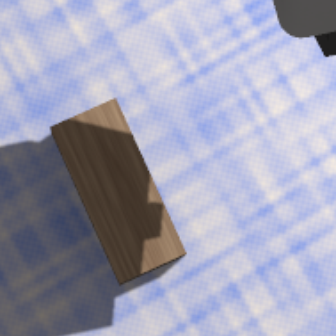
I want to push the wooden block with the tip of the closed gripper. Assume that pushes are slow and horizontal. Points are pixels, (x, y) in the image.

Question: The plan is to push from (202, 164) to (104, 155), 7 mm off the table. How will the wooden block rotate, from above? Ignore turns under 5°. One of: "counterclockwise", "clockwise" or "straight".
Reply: counterclockwise
